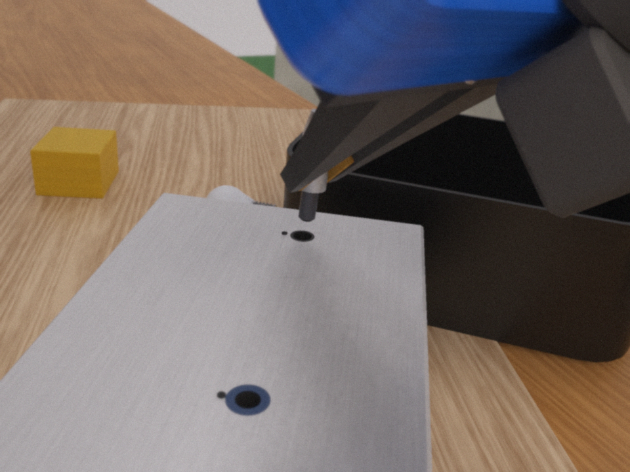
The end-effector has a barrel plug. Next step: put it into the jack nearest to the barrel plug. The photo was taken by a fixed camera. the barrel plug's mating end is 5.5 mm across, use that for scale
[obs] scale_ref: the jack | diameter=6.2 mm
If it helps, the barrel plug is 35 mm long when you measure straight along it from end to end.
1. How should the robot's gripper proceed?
Swing the barrel plug's upper end 3° left and 3° toward the camera, pivoting on its tip. Shift the barrel plug 0.9 mm left. Then guide it straight in.

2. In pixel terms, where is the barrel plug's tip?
[306, 219]

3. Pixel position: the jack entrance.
[302, 236]

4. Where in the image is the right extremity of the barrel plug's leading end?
[312, 220]

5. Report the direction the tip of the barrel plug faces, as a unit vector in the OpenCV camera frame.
[-0.13, 0.90, 0.41]

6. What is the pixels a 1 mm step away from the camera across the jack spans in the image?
1.4

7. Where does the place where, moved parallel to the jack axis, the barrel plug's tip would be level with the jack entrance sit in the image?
[305, 236]

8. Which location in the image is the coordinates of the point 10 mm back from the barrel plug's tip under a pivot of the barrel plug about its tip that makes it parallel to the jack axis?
[308, 190]
